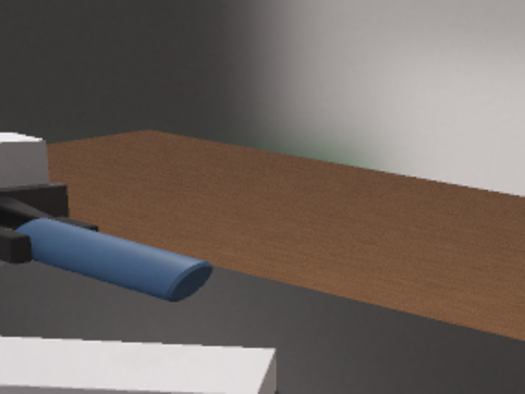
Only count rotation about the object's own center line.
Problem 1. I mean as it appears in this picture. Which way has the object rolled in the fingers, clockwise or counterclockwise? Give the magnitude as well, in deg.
Counterclockwise, 20 degrees

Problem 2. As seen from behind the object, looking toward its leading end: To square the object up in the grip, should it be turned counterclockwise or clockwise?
Counterclockwise

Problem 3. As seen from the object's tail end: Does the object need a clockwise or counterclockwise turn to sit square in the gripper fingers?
Counterclockwise
